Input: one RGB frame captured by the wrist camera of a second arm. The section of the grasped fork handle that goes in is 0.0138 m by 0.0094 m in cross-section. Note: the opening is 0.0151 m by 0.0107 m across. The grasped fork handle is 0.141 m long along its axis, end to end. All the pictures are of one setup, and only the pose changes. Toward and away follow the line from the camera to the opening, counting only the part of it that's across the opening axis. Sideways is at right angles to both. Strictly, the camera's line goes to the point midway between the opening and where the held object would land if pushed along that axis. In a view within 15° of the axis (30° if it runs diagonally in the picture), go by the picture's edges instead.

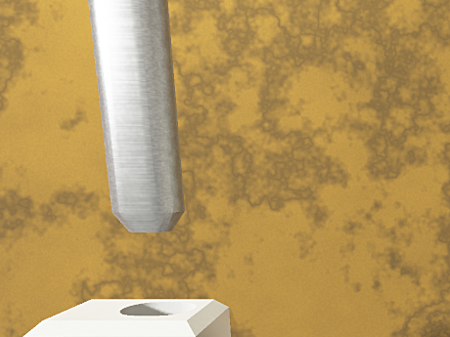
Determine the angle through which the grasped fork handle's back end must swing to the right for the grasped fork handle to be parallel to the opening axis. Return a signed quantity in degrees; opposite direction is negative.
0

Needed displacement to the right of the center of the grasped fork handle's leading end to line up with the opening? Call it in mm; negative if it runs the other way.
0.0

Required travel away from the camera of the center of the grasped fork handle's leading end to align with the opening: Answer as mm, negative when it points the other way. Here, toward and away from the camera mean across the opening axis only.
0.0

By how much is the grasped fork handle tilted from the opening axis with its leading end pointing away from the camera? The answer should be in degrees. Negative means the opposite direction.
0

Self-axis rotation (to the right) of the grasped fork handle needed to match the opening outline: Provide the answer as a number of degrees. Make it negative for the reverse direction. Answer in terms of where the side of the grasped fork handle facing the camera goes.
0

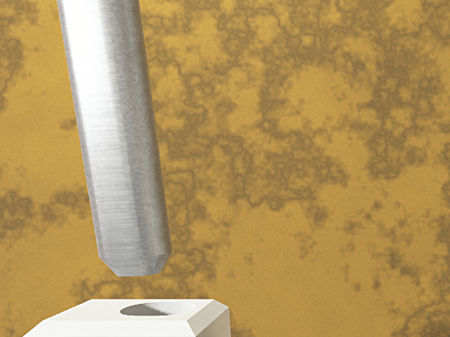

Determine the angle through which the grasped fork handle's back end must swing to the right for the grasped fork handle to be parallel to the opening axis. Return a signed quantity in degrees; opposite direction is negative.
2

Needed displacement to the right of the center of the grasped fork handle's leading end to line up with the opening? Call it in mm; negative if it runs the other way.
2.9

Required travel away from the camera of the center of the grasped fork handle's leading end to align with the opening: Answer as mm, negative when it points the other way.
1.6

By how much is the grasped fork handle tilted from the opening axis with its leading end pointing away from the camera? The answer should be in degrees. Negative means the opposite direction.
-1

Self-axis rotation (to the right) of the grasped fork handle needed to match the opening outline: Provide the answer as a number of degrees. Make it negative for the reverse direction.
3

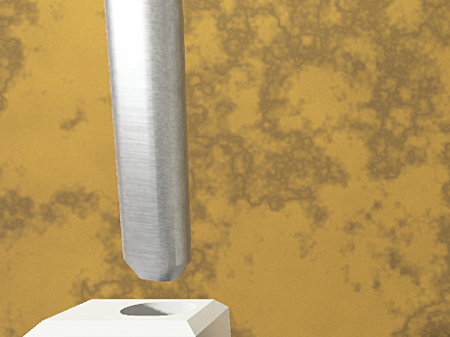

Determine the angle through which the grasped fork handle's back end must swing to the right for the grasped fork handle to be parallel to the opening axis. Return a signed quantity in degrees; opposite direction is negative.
-2

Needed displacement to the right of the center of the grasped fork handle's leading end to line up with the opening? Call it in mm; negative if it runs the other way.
-0.7

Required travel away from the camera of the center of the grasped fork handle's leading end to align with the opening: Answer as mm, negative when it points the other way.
-1.9

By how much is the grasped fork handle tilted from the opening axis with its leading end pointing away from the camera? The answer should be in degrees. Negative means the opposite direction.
6

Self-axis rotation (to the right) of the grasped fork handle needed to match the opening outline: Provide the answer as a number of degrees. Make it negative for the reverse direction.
11

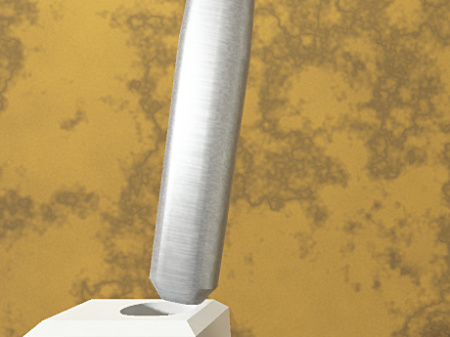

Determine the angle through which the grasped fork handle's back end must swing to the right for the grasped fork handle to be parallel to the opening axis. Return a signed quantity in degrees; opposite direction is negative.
-11

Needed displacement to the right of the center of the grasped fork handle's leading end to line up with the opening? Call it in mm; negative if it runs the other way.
-4.6

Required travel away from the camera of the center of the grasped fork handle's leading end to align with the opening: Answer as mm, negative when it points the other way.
2.3

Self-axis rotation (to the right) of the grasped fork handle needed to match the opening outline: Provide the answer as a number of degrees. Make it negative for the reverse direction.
5

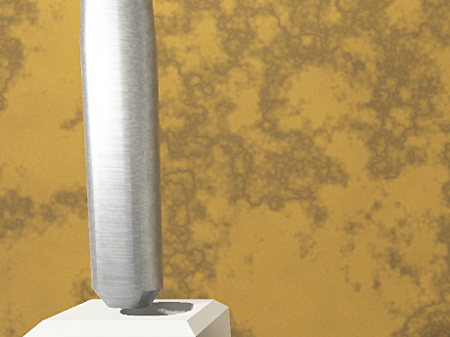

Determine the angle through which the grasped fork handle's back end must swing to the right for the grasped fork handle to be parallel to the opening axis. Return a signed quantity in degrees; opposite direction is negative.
-4

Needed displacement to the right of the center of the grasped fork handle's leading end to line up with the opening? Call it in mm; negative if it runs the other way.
5.5

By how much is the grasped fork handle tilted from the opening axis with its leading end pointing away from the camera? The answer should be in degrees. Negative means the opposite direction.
-2

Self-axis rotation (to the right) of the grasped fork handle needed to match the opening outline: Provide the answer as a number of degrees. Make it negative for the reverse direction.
2

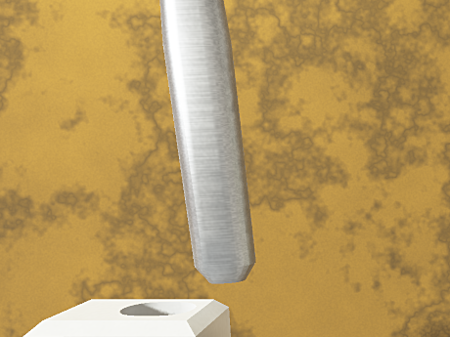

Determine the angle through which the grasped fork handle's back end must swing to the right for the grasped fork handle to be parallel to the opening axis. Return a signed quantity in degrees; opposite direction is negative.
3

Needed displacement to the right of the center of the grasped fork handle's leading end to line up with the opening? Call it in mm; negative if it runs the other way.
-14.8

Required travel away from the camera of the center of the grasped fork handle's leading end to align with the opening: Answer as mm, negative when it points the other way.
-7.0

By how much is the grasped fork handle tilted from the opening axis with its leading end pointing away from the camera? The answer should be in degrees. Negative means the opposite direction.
0

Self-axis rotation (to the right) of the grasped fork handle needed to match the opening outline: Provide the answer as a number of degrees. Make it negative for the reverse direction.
-3

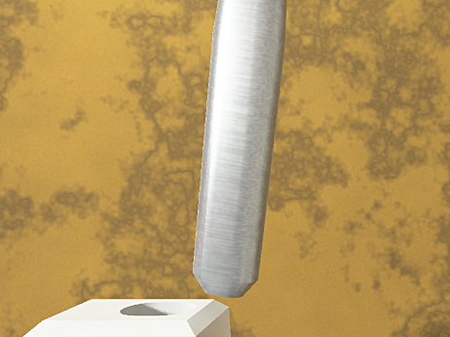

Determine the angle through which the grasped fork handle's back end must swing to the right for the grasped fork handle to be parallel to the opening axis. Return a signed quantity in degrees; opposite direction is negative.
-8

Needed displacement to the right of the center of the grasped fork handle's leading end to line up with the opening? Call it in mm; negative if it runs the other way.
-13.3

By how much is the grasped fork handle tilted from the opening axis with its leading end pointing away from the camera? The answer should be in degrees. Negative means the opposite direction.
4

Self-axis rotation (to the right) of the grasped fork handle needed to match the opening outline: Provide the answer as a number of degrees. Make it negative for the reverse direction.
4

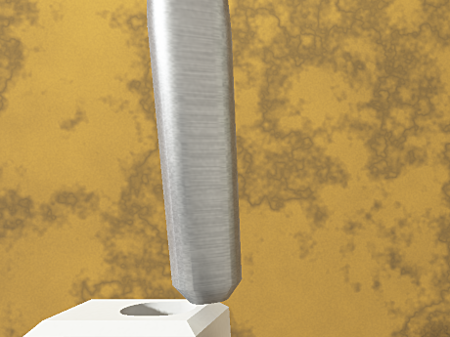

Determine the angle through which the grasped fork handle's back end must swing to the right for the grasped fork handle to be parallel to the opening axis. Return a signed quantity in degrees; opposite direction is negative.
0

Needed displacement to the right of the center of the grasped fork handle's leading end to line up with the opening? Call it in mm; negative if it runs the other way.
-10.0

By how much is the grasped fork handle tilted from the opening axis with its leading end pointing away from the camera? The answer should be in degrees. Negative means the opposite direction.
9

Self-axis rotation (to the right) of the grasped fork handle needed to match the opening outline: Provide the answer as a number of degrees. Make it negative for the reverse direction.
-31
